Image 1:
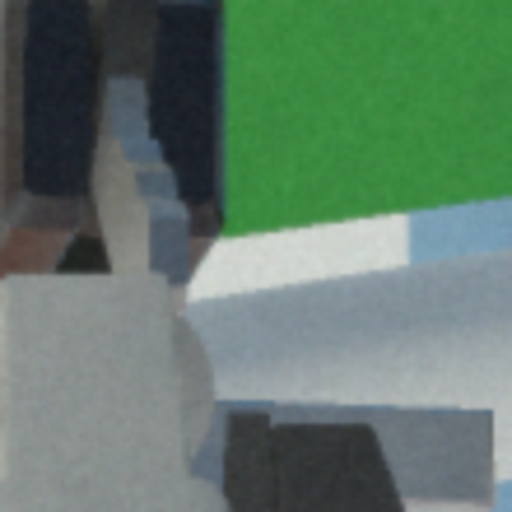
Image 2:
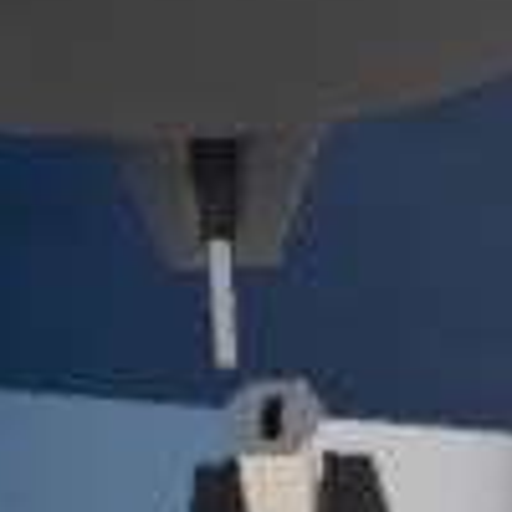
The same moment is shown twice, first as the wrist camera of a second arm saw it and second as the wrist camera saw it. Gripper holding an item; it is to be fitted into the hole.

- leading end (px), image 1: (165, 304)
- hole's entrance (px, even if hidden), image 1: (84, 397)
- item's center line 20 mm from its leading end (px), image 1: (123, 146)
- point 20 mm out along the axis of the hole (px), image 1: (74, 236)
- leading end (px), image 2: (225, 360)
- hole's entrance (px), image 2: (272, 417)
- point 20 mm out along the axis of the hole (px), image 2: (254, 306)
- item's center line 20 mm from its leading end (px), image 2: (217, 236)
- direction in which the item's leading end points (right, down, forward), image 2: [0.07, 0.79, 0.61]
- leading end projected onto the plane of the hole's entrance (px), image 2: (236, 419)
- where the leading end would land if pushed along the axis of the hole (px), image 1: (176, 396)
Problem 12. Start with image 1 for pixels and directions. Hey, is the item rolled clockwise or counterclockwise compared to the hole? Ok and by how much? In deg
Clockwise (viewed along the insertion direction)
8° counterclockwise
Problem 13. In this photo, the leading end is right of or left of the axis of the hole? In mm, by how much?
5.0 mm right
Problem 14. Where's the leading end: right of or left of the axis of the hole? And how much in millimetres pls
5.0 mm right
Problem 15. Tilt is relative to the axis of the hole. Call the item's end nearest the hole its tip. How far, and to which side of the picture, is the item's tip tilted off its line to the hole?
4° to the right
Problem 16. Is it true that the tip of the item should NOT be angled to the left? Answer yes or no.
no
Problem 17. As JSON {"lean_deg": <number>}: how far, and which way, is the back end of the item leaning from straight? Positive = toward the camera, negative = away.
{"lean_deg": 3}
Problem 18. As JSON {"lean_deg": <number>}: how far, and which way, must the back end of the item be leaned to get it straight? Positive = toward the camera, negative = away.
{"lean_deg": -3}
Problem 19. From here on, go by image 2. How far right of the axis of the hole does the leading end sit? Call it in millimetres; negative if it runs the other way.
-5.0
